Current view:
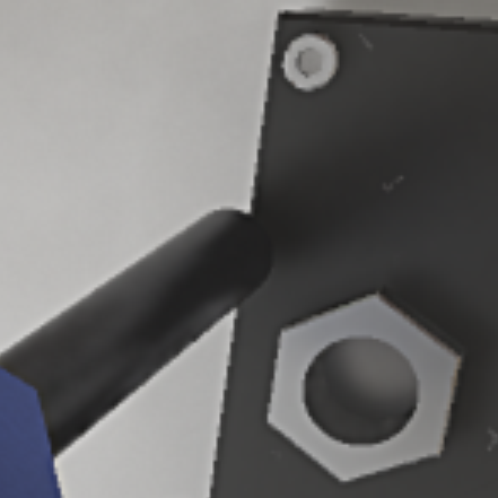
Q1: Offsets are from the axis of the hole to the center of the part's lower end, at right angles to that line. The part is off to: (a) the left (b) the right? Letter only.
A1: a
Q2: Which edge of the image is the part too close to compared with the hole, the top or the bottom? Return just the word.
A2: top
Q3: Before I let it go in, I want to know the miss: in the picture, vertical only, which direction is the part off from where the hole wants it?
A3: Up
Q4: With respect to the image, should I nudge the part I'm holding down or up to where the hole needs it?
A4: down
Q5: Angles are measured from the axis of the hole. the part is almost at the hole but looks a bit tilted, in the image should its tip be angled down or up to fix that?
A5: its tip should be angled down.
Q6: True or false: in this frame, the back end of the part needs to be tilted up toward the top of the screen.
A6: True
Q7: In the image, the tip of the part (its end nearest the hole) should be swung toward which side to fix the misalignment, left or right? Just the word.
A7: left
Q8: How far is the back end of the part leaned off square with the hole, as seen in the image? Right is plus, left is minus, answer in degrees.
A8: -5°
